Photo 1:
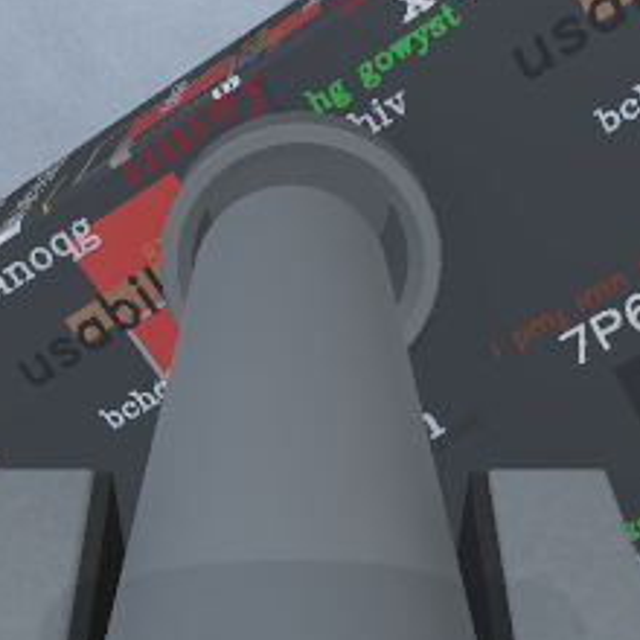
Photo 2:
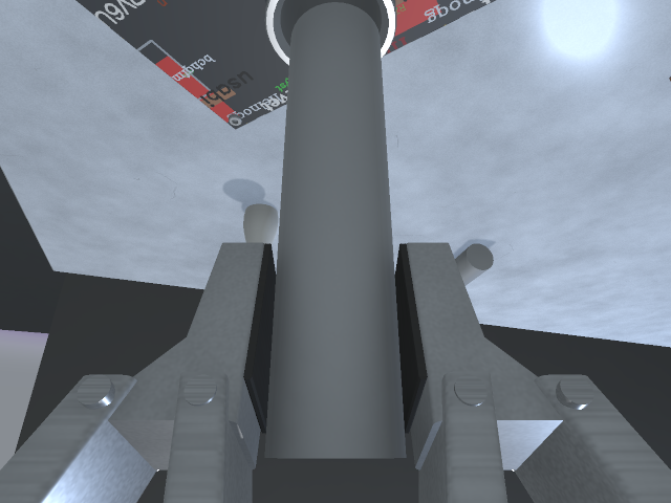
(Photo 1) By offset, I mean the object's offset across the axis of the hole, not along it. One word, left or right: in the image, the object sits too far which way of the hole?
left
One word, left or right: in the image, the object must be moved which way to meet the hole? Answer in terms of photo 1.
right
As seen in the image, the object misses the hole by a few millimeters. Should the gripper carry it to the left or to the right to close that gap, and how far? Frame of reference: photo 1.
To the right, 1 mm
